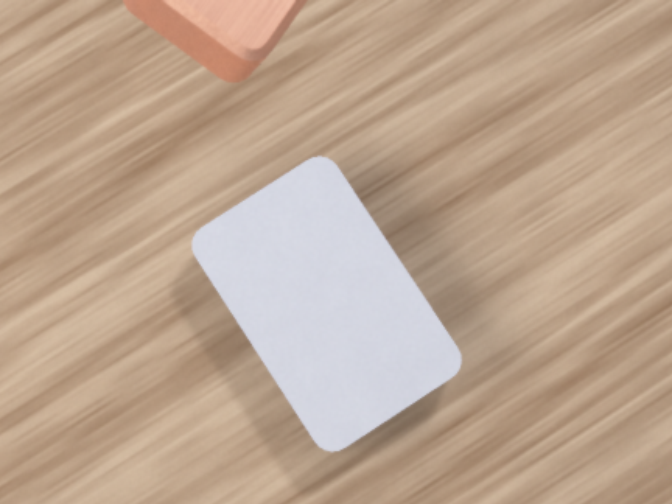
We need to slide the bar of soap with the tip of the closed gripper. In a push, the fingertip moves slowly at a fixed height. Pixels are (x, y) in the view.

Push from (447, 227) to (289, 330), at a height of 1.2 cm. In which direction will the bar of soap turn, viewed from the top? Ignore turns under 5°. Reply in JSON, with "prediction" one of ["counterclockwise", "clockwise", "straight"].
{"prediction": "straight"}
